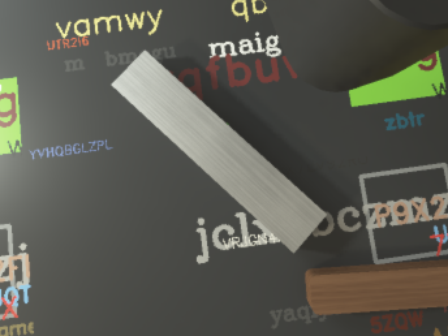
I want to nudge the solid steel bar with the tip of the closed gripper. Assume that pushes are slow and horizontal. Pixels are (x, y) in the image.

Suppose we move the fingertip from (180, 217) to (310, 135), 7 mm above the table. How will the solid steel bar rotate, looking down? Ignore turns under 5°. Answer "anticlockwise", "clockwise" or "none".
anticlockwise
